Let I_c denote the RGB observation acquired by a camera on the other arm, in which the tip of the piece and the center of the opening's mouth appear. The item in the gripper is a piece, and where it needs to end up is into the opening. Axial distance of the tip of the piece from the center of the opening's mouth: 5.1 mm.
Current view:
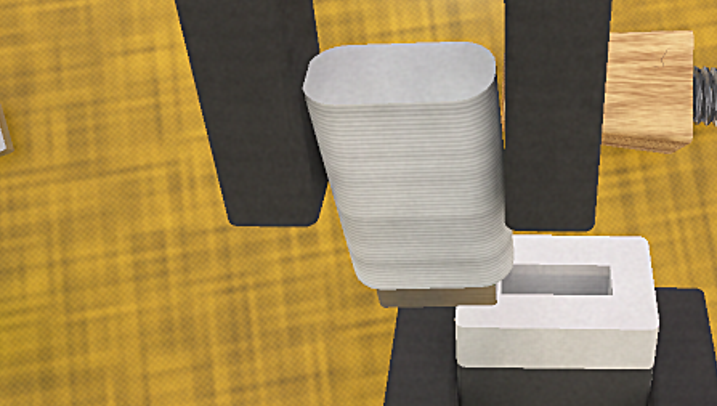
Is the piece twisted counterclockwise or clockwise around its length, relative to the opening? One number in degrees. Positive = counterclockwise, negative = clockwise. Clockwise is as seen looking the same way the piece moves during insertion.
0
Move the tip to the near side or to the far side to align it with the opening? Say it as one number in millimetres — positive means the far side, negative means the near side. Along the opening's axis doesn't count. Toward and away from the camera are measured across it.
+6
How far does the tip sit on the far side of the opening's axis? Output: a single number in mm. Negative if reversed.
-6
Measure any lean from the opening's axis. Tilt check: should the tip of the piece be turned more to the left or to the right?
left
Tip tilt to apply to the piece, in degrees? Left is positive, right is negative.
+4°
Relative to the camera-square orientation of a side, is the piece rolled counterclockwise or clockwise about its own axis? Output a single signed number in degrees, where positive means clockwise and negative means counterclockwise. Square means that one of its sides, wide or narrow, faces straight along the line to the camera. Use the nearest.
+13
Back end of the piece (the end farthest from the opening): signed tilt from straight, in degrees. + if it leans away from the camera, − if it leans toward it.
-8°
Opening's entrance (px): (556,279)
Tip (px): (440,290)
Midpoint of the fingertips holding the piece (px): (416,191)
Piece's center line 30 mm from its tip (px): (407,114)
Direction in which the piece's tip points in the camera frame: [0.05, 0.75, 0.66]
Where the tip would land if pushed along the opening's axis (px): (442,319)
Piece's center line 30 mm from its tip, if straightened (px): (429,88)
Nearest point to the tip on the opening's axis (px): (557,251)
